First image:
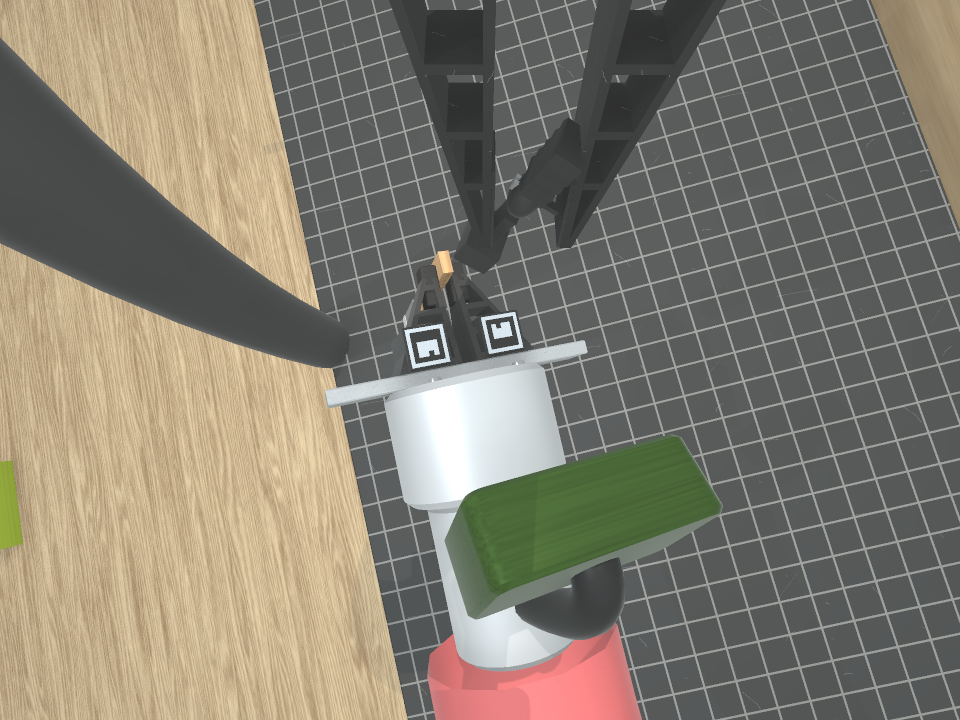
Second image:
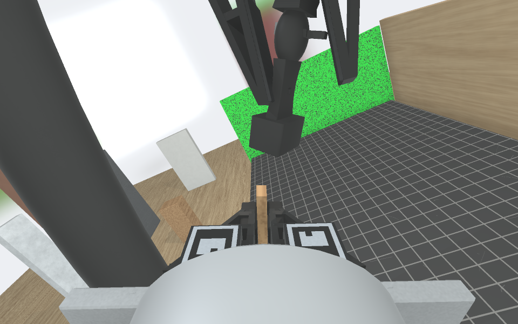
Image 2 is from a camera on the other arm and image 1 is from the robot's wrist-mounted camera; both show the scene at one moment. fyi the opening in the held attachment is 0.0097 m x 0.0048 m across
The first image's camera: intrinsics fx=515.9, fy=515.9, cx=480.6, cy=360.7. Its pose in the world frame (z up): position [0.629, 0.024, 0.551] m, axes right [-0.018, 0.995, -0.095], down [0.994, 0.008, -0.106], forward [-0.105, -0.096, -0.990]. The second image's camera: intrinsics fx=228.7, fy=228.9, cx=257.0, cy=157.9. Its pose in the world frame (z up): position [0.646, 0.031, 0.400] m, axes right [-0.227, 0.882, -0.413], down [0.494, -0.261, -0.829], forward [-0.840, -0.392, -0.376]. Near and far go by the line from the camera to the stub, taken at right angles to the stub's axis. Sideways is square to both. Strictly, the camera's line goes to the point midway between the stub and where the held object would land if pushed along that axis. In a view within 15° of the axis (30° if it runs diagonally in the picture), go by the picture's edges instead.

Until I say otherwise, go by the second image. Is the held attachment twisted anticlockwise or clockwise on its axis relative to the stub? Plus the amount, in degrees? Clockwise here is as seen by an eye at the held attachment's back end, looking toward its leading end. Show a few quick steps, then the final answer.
Across its leading end, its midline runs from [260, 141] to [290, 151]
Matched to the stub, that would run from [258, 144] to [291, 148]
So it's rolled about 34° clockwise
Final answer: 34 deg clockwise

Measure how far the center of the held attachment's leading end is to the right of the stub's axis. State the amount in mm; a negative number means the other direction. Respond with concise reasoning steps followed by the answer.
Leading end at [275, 146], stub at [261, 190]
Gap along the axis ≈ 22.1 mm
Pushed straight on, it lands at [275, 195]
Its miss has a component of 13.6 px to the right
Scale that way ≈ 2.3 px/mm
Offset = 13.6 / 2.3 = 5.9 mm
Final answer: 5.9

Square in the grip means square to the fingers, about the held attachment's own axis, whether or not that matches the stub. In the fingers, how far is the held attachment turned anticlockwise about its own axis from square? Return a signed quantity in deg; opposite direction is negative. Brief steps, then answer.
Across its leading end, its midline runs from [260, 141] to [290, 151]
Square in the fingers, that would run from [258, 143] to [291, 149]
So it's rolled about 19° clockwise
Final answer: -19

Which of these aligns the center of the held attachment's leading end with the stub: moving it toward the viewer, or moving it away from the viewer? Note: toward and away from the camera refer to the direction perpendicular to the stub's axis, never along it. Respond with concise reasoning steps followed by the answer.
The second image: leading end at [275, 146], stub at [261, 190]
The first image: leading end at [476, 246], stub at [445, 261]
Let g be the gap along the axis, d the offset away from the second image's camera, and s the offset to the right in the second image
s ≈ 5.9 mm
In the second image it looks 16.8 mm out along the axis: 0.86 g + 0.51 d - 0.02 s = 16.8
In the first image it looks 7.1 mm across the axis (right is positive): -0.61 d + 0.79 s = 7.1
Solving: g = 22.0 mm, d = -4.0 mm
Final answer: Away

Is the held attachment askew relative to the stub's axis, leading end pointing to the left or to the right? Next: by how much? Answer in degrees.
8 deg left

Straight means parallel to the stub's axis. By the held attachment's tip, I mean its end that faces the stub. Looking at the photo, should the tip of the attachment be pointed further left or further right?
It should be pointed further right.
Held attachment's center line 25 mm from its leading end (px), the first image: [507, 214]
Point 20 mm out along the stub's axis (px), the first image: [457, 240]
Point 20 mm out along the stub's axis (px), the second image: [260, 148]
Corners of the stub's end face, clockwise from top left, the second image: [256, 185], [266, 185], [266, 196], [256, 196]
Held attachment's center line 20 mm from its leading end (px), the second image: [283, 93]
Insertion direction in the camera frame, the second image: [0.03, 0.92, 0.39]
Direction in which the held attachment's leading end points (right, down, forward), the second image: [-0.11, 0.91, 0.40]
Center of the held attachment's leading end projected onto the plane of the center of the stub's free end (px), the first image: [461, 269]

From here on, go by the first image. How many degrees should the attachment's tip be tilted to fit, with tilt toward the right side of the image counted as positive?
7°

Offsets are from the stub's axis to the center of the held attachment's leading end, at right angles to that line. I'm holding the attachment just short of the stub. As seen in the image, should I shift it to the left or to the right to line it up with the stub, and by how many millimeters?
To the left, 7.1 mm

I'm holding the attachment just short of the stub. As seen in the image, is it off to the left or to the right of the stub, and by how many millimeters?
To the right, 7.1 mm
